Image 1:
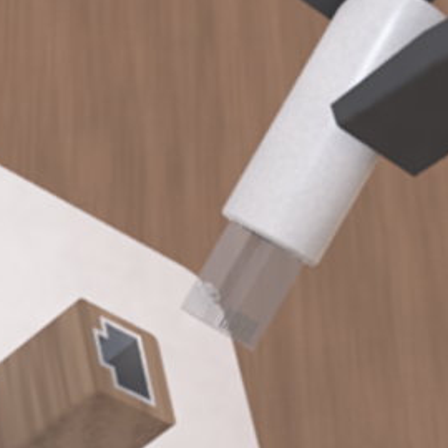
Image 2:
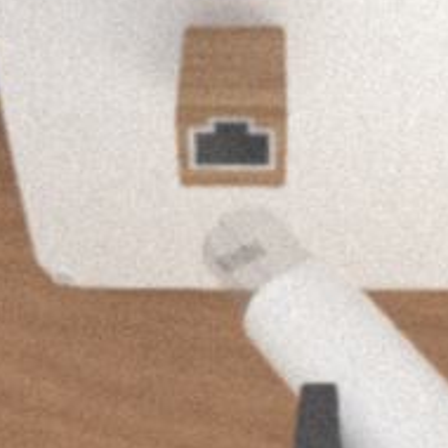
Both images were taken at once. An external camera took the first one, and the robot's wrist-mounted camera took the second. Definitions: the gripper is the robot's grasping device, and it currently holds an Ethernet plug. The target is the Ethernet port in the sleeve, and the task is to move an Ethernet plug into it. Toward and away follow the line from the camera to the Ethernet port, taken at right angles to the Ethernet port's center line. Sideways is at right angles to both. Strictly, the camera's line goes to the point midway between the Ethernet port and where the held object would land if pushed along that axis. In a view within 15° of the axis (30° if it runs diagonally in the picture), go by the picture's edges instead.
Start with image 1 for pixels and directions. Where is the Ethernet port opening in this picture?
(127, 361)
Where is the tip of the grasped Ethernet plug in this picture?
(216, 329)
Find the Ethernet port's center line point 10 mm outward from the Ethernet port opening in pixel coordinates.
(175, 324)
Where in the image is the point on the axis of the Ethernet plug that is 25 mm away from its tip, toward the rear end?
(302, 181)
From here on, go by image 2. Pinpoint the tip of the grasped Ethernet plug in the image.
(233, 233)
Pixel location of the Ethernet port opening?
(231, 149)
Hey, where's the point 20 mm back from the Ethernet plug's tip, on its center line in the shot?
(309, 319)
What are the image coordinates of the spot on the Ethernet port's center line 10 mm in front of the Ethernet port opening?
(230, 192)
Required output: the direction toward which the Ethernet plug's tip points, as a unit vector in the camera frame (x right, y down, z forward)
[-0.56, -0.59, 0.58]
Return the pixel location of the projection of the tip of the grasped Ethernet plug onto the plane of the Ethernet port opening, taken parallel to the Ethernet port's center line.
(235, 178)
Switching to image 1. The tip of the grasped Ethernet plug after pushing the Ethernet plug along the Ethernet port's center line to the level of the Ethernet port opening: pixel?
(157, 374)
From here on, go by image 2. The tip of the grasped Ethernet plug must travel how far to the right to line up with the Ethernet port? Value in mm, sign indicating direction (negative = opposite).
-0.8
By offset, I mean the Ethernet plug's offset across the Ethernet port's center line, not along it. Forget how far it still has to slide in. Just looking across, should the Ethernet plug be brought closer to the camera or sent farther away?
closer
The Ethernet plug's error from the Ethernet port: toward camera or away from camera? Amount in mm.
Away from camera, 6.5 mm.
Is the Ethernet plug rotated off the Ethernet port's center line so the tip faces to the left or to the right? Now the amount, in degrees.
34.0° left
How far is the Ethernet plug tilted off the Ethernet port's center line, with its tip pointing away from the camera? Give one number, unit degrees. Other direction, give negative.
0.0
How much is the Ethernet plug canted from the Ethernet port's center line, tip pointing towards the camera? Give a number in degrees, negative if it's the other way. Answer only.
0.0
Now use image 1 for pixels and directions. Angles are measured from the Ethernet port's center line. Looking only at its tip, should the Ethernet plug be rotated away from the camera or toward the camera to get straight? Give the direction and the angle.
Away from the camera, 26.0°
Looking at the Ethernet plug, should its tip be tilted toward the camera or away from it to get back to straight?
away
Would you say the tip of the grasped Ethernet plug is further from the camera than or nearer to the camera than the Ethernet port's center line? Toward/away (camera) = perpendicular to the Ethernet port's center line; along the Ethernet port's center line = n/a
further
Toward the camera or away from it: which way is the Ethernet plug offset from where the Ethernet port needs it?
Away
